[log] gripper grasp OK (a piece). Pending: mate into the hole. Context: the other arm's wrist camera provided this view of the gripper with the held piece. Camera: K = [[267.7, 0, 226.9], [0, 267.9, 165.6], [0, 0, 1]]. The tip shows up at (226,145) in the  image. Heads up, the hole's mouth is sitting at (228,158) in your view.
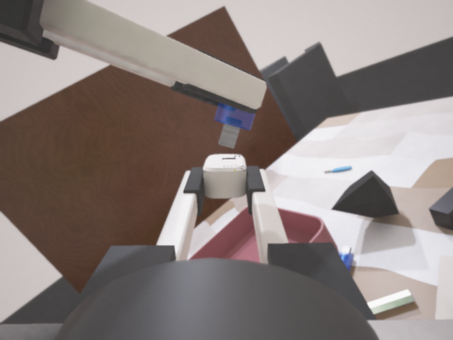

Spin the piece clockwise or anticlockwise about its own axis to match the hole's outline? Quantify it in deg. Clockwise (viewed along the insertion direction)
Hard to tell from this view: probably between 28 deg clockwise and 3 deg anticlockwise. I'd look again from closer, or from another side.
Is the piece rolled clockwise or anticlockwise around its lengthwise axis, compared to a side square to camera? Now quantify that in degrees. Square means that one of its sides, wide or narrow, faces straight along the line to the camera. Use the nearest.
Unclear from this view: probably between 5 deg anticlockwise and 36 deg anticlockwise. I'd look again from closer, or from another side.
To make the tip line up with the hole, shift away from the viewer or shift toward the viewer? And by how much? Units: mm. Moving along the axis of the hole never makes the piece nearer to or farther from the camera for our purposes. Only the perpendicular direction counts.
Unclear from this view: somewhere between 26.0 mm away and 38.0 mm away. I'd look again from closer, or from another side.
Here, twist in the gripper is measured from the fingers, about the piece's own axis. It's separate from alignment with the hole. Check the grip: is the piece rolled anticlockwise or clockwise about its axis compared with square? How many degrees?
Unclear from this view: somewhere between 35 deg clockwise and 4 deg clockwise. A closer look or another angle would help.
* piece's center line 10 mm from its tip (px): (232,124)
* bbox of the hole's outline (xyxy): [222, 157, 235, 159]
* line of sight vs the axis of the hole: 77 deg
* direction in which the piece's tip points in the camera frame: [-0.28, 0.93, 0.24]
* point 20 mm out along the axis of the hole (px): (228,123)
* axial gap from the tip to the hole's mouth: 13.1 mm
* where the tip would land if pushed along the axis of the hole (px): (226,173)
